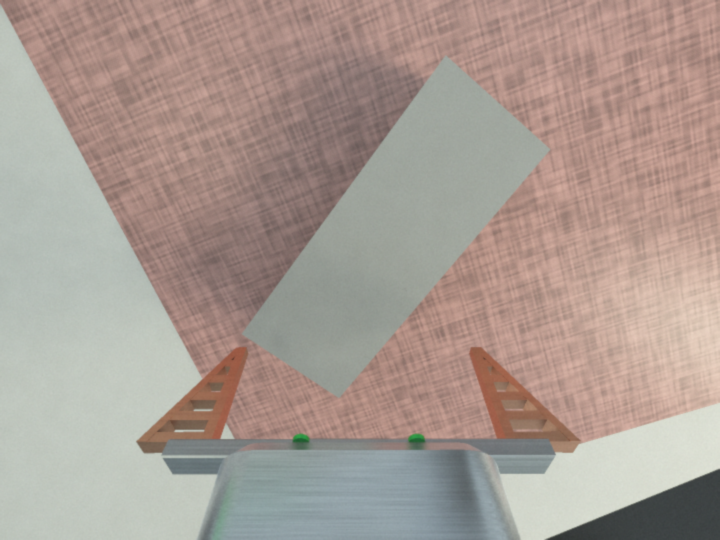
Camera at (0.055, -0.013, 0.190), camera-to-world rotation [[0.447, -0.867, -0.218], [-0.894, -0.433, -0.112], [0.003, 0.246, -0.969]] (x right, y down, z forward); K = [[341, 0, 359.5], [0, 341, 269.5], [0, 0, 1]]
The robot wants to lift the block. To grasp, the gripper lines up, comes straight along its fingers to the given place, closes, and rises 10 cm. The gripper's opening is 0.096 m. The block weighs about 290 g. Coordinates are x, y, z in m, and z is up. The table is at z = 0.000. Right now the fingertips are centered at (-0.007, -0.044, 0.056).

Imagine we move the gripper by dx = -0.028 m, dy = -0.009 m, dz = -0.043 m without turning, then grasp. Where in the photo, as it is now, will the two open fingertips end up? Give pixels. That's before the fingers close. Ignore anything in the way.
(266, 360) and (433, 360)

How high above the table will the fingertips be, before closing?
0.013 m

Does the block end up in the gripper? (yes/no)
no

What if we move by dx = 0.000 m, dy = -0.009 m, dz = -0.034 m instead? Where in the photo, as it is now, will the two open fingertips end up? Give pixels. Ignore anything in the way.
(283, 326) and (463, 326)

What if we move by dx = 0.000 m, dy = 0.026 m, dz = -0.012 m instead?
(203, 315) and (413, 315)

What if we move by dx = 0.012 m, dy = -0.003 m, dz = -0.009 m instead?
(270, 322) and (484, 322)
